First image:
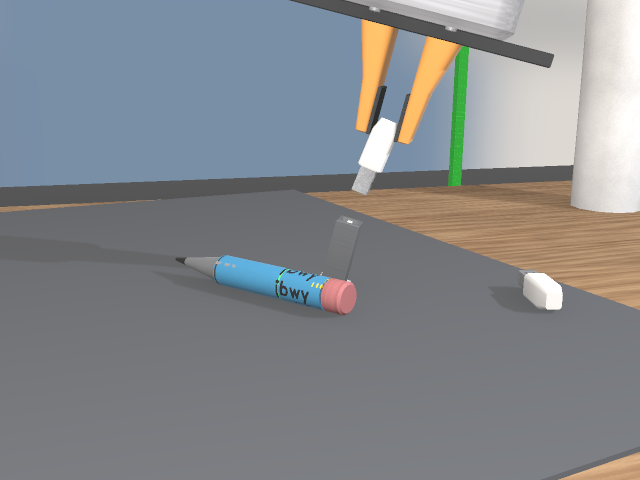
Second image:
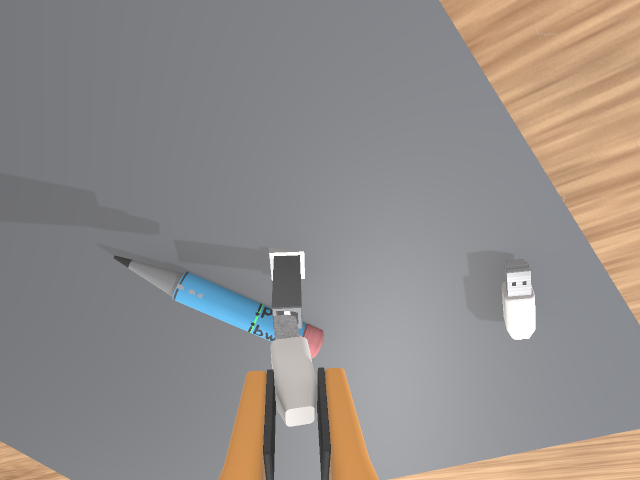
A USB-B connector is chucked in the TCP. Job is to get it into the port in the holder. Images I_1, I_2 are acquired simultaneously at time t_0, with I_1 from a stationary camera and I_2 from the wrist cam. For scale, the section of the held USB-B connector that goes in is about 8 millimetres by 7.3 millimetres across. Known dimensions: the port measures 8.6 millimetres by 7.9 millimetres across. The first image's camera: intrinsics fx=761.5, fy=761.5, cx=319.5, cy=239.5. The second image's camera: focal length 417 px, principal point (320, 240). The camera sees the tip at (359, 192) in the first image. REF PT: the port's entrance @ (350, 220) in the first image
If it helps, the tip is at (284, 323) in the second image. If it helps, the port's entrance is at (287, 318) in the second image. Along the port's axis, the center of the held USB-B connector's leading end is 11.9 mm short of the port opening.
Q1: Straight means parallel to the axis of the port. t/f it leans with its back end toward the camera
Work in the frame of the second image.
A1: true

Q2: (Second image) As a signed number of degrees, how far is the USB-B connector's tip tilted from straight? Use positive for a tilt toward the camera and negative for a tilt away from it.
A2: -6.0°

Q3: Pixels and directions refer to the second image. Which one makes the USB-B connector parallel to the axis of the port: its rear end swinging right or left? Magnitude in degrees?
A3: left, 6.6°

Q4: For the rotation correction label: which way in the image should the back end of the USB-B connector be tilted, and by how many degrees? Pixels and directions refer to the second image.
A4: Left, 6.6°

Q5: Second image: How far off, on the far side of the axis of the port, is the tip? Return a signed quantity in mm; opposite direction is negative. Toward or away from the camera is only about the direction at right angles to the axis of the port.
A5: -10

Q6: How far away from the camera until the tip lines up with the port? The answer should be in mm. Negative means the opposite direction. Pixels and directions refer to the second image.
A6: +10
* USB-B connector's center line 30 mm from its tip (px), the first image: (384, 132)
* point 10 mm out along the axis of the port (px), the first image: (355, 200)
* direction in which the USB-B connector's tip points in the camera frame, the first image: [-0.38, 0.91, 0.20]
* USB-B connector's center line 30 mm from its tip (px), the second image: (297, 398)
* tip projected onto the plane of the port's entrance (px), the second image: (285, 298)
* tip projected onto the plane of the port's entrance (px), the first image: (353, 215)
